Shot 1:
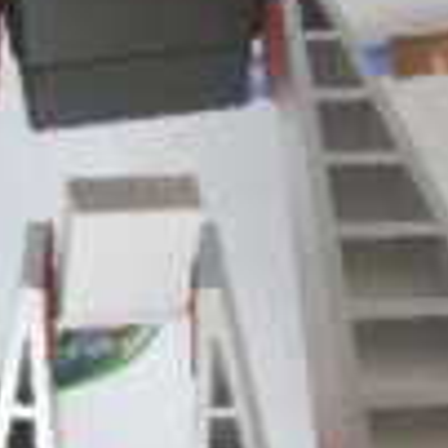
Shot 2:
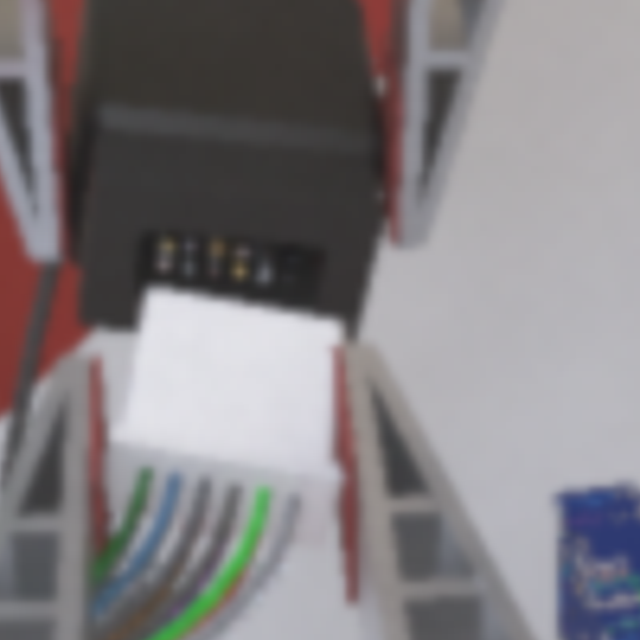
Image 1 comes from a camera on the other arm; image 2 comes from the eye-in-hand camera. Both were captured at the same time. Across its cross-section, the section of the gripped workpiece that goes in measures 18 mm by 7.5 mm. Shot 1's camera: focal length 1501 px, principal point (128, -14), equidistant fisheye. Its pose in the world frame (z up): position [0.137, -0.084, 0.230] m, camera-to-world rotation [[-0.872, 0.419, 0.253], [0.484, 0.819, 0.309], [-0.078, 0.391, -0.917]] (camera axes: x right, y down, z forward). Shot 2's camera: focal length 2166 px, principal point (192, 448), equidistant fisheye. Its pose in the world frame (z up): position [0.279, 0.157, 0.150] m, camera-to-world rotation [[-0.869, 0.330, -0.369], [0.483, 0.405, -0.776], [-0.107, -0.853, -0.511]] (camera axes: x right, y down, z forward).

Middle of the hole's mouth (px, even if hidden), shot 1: (130, 77)
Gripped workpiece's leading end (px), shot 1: (135, 192)
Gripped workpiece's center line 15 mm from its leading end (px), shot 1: (123, 272)
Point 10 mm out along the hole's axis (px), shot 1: (131, 137)
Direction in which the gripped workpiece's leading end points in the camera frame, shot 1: [0.11, -0.83, -0.55]
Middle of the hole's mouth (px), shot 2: (229, 270)
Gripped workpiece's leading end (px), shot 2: (240, 335)
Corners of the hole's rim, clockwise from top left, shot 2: (140, 228), (329, 247), (314, 311), (130, 293)
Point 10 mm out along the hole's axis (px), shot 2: (233, 333)
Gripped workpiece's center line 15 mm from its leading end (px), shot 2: (225, 443)
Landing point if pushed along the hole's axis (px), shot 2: (233, 233)
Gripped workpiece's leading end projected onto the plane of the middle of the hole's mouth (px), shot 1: (133, 98)

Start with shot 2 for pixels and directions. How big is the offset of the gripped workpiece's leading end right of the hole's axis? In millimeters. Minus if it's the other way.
0.6

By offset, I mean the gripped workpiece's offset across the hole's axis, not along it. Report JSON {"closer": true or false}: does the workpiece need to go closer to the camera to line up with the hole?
{"closer": false}

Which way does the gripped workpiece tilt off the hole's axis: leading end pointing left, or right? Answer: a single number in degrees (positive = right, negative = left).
7

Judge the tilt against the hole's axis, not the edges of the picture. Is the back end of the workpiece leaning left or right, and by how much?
Left, 7°

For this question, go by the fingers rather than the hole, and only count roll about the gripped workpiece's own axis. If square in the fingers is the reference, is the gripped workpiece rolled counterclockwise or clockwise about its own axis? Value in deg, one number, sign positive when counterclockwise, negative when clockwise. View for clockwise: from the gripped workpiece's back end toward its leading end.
-11

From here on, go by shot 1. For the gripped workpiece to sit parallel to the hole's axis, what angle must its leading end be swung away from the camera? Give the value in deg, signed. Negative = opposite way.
0

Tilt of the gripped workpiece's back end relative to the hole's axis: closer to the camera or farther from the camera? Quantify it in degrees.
0°
